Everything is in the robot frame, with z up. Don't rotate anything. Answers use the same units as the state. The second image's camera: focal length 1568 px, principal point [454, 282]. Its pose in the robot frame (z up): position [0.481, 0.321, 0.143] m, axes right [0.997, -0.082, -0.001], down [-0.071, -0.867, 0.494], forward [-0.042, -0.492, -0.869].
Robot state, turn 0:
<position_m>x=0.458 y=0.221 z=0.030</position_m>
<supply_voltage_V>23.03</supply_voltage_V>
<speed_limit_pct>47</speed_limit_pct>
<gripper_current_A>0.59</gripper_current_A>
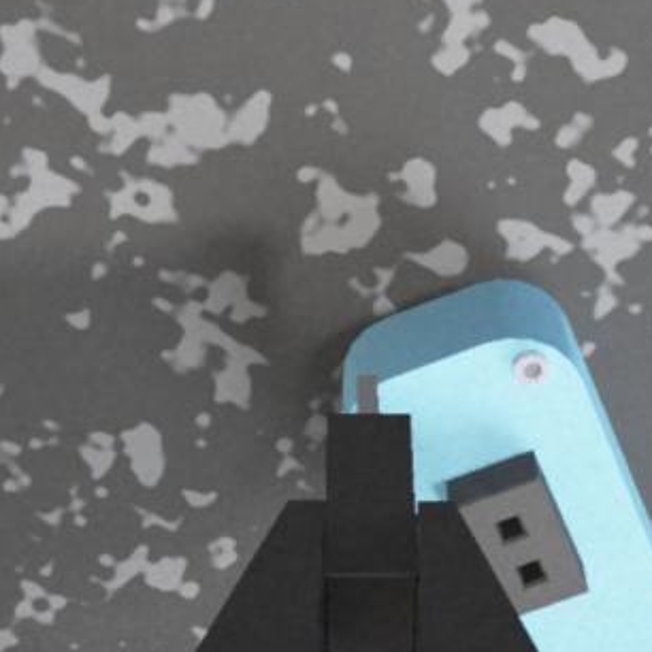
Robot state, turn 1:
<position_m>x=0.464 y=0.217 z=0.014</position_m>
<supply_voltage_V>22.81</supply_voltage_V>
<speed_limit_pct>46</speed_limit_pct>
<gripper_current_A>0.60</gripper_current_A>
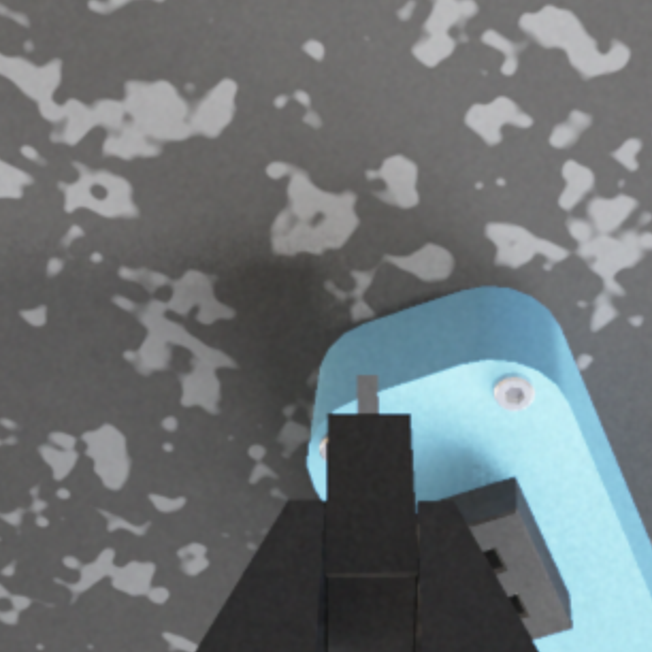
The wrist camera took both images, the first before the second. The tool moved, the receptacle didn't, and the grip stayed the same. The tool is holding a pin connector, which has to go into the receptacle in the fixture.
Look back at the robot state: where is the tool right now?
x=0.464 y=0.217 z=0.014

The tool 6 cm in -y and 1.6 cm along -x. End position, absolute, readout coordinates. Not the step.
x=0.448 y=0.157 z=0.014
